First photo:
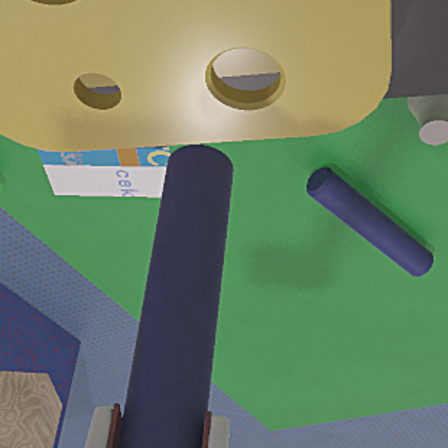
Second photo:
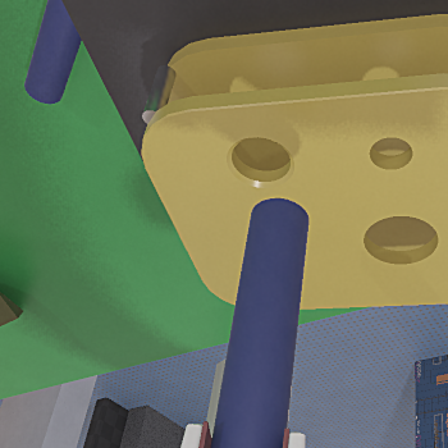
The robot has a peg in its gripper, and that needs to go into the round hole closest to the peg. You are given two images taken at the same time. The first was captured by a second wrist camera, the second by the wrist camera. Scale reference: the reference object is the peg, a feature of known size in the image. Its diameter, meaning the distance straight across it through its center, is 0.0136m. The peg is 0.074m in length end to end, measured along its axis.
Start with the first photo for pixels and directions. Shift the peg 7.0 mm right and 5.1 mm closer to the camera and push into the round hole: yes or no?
Yes. It's already straight, so go ahead.
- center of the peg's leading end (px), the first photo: (201, 162)
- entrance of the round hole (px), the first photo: (245, 80)
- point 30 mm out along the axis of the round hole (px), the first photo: (234, 185)
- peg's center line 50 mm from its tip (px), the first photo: (170, 381)
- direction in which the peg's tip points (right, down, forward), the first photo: [0.06, -0.82, 0.57]
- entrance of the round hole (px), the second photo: (260, 163)
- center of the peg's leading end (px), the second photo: (280, 213)
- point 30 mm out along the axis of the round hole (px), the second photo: (244, 254)
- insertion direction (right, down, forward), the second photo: [0.06, -0.82, 0.57]
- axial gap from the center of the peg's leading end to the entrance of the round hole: 20.5 mm
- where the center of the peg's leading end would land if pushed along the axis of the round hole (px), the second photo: (289, 152)
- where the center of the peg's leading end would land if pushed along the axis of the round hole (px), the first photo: (211, 93)
